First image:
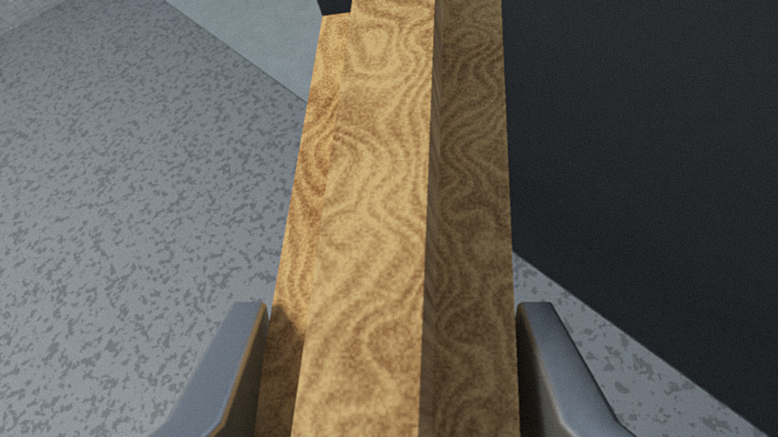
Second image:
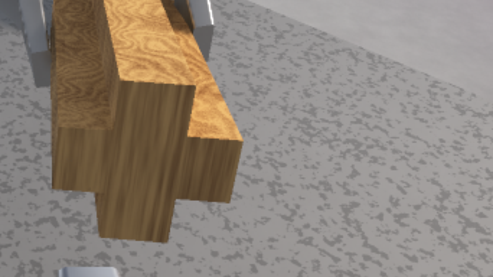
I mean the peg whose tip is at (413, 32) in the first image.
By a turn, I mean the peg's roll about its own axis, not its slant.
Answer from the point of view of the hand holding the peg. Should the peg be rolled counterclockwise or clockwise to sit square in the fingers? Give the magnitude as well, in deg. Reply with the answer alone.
12 degrees clockwise
